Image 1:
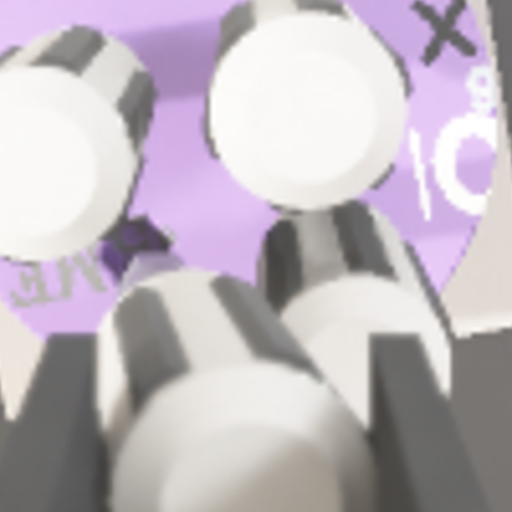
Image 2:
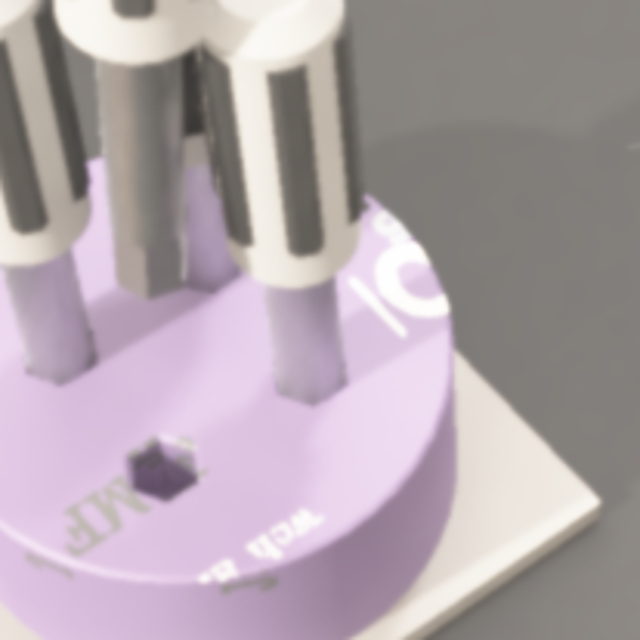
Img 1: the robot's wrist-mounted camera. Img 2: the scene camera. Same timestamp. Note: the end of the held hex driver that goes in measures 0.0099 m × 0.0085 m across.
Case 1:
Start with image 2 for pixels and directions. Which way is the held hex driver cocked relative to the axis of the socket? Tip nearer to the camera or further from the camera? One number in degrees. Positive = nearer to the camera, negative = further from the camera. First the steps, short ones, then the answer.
If it were straight, the held hex driver would be seen about 38° from end-on
It's seen about 44° from end-on
Its tail end leans 44 - 38 = 6° further from the camera, so its tip points nearer to the camera
=> 6
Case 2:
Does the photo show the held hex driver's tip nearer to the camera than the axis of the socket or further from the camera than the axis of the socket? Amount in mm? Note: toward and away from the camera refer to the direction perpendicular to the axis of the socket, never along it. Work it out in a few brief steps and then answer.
Image 2: tip at (151,275), socket at (163,468)
Image 1: tip at (157,290), socket at (136,252)
Let g be the gap along the axis, d the offset away from image 2's camera, and s the offset to the right in image 2
s ≈ 3.4 mm
In image 2 it looks 24.0 mm out along the axis: 0.56 g + 0.83 d - 0.01 s = 24.0
In image 1 it looks 3.5 mm out along the axis: 0.22 g - 0.98 d = 3.5
Solving: g = 36.2 mm, d = 4.5 mm
=> further, 4.5 mm
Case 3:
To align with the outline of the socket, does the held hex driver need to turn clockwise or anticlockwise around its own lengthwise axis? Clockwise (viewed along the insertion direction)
anticlockwise
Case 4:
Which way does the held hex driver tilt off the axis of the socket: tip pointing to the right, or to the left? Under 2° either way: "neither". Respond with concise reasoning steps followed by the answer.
Tip at (151,275)
30 mm back along its center line: (140,95)
If it were straight, that would be at (121,117)
The difference has a component of 22.9 px to the right
At about 8.55 px/mm, that's 22.9 / 8.55 = 2.7 mm
Its tail end leans asin(2.7 / 30) = 5° that way, so its tip points to the left
=> left
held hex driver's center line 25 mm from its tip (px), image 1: (174,329)
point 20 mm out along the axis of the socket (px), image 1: (126,287)
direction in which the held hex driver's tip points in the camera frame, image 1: [-0.11, -0.14, 0.98]
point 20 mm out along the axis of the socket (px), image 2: (145,382)
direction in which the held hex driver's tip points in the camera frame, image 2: [-0.10, 0.53, 0.84]
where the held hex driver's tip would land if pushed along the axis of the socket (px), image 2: (182,436)
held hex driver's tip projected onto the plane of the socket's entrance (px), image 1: (169,228)
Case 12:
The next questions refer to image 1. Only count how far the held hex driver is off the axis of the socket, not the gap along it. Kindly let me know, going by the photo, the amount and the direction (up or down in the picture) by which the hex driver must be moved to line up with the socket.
Down, 3.4 mm
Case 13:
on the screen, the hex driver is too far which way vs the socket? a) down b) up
b
